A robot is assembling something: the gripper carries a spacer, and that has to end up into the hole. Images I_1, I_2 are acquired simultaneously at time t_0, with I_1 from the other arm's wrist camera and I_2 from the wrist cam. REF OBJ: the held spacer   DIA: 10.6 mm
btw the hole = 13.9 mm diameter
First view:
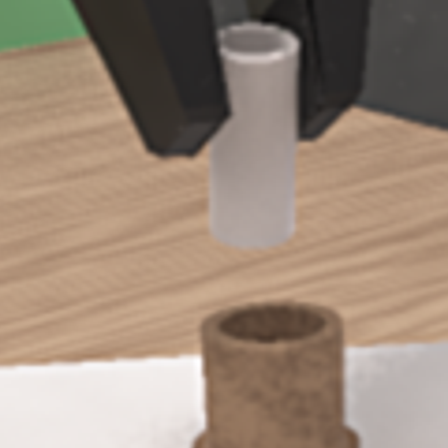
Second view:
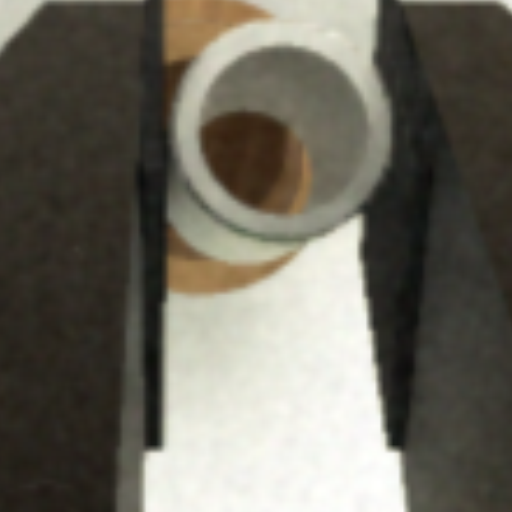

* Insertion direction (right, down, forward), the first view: [0.03, 0.87, 0.49]
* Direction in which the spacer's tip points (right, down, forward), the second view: [-0.04, 0.10, 0.99]
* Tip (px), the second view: (244, 176)

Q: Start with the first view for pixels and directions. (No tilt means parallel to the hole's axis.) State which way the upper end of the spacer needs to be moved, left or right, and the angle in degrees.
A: Left, 2 degrees

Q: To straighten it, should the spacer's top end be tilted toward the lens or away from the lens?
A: Away from the lens, 11 degrees.

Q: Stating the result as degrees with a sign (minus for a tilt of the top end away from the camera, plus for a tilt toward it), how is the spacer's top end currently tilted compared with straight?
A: +11°
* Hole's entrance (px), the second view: (201, 159)
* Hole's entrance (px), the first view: (272, 324)
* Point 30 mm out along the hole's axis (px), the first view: (264, 86)
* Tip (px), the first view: (252, 228)
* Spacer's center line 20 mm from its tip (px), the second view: (275, 139)
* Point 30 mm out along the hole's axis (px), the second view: (216, 214)
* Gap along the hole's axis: 12.9 mm
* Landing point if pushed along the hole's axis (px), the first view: (255, 327)
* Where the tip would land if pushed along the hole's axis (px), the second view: (235, 156)

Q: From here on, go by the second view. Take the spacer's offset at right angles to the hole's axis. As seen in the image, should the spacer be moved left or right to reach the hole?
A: Left

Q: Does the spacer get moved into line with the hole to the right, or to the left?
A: left
